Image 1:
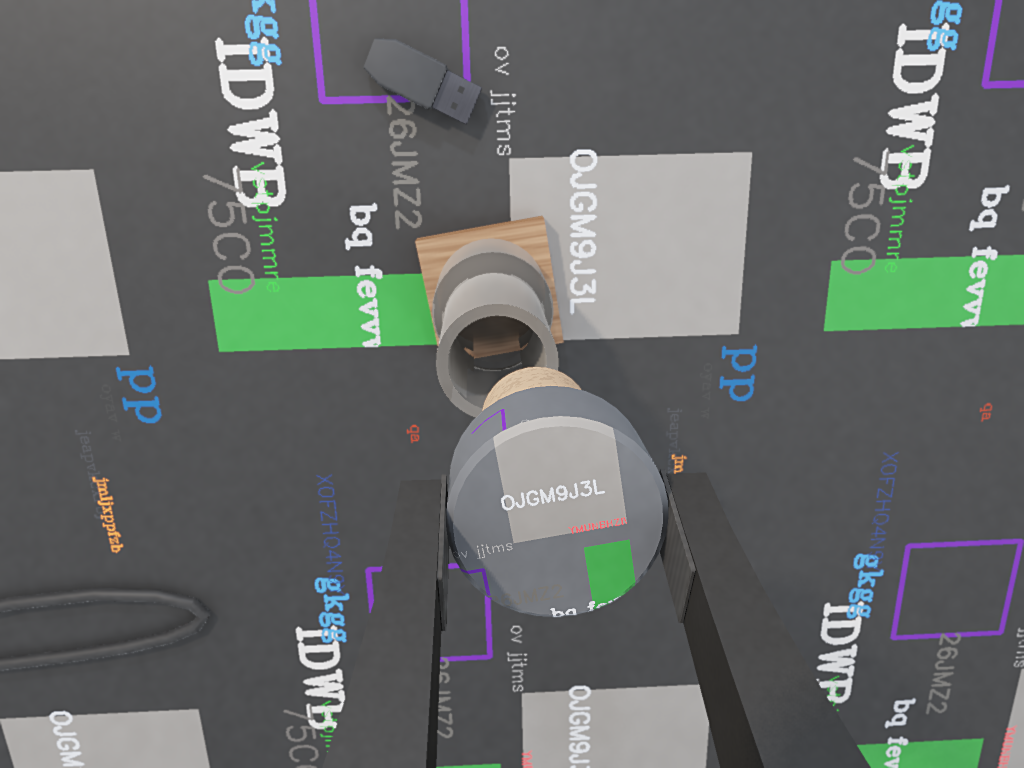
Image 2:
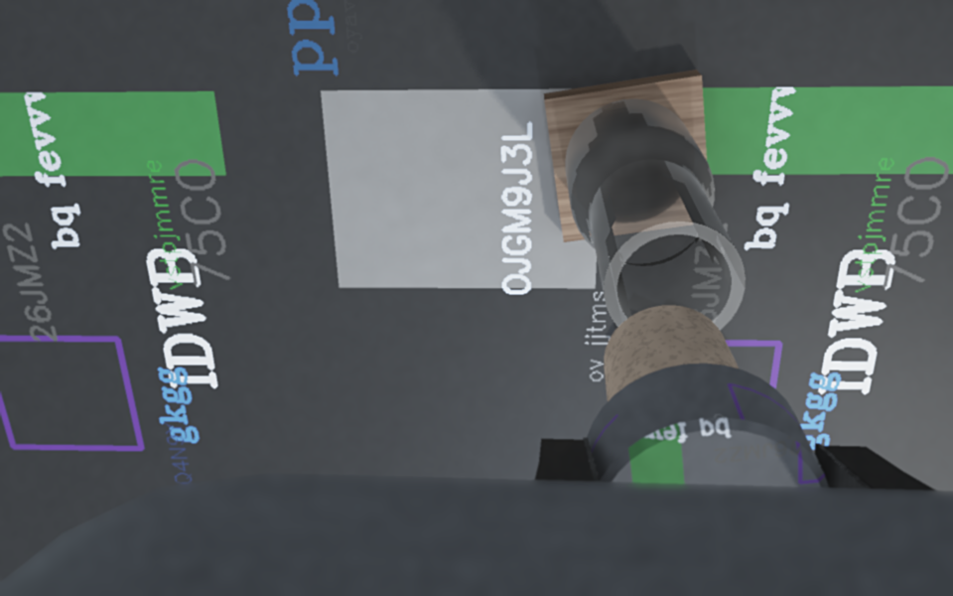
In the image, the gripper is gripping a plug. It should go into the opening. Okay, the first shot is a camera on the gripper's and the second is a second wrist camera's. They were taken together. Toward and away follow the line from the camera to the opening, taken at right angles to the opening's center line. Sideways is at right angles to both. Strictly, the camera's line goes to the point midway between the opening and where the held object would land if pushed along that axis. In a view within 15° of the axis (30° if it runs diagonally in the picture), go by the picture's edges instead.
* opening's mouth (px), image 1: (497, 364)
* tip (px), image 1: (535, 419)
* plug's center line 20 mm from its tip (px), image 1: (545, 462)
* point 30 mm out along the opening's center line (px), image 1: (501, 409)
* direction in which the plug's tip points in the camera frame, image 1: [-0.04, -0.30, 0.95]
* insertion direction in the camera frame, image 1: [-0.04, -0.31, 0.95]
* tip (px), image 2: (665, 359)
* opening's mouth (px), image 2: (674, 287)
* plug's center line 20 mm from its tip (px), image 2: (684, 428)
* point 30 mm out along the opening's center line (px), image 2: (700, 362)
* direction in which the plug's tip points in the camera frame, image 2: [0.05, -0.44, 0.89]
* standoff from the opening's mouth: 31.7 mm
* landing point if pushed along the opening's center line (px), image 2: (642, 280)
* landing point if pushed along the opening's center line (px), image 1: (525, 369)
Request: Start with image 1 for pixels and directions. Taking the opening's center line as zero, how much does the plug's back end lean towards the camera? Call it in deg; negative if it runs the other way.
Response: 1
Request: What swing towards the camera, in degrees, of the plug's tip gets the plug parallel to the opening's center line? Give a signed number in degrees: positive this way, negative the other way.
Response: 1
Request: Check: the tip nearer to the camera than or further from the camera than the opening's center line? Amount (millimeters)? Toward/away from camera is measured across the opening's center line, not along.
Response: 2.2 mm further
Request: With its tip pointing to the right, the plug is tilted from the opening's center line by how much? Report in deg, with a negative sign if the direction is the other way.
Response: 0
